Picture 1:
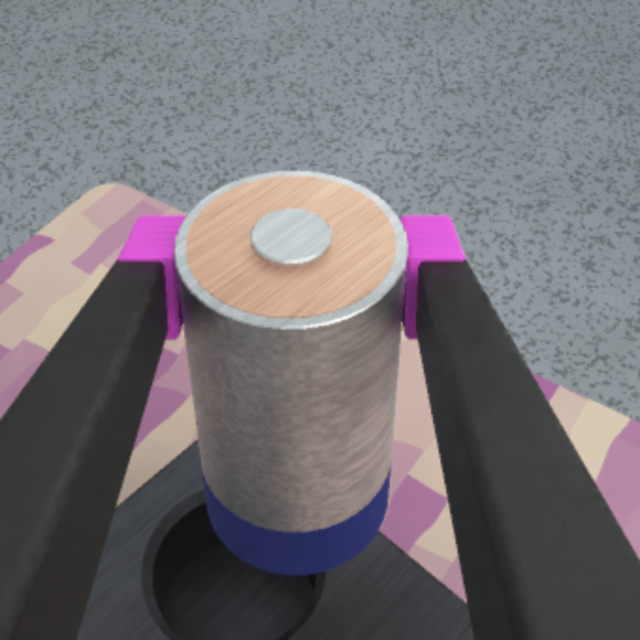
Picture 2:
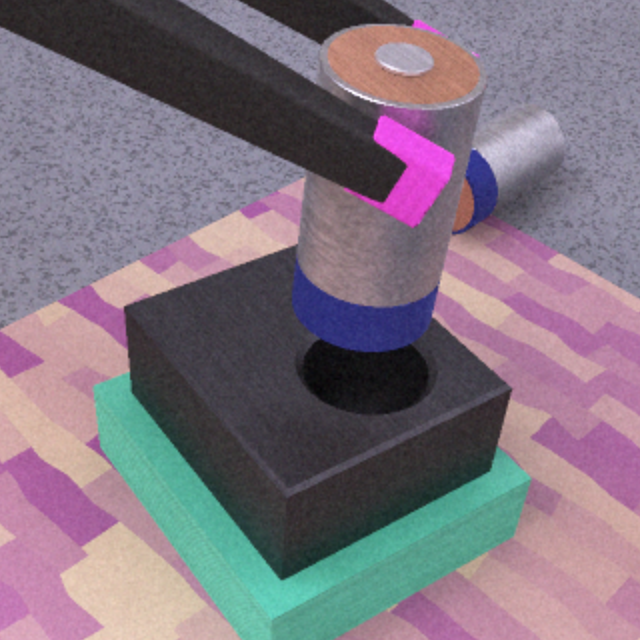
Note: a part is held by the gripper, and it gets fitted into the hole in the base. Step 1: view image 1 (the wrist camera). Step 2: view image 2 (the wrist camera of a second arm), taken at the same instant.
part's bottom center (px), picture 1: x=297, y=490
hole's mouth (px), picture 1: x=234, y=564
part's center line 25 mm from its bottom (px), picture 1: x=295, y=402
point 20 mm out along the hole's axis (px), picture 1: x=228, y=512
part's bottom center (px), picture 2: x=361, y=305
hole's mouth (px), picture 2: x=366, y=364
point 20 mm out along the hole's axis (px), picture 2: x=374, y=305
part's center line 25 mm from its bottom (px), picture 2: x=377, y=216
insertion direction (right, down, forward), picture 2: [-0.08, 0.70, 0.71]
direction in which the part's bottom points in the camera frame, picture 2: [-0.12, 0.69, 0.71]
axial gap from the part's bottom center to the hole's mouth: 30.1 mm
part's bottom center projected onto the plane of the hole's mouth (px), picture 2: x=351, y=397
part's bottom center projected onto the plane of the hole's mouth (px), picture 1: x=299, y=571
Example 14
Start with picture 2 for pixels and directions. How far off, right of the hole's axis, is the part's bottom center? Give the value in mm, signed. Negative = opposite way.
-2.9
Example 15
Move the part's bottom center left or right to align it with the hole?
right
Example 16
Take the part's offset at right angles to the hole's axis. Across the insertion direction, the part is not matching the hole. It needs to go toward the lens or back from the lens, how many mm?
Back from the lens, 13.0 mm.
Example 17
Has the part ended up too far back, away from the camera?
No
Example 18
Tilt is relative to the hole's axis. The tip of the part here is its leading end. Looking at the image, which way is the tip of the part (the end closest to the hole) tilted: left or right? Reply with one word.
left
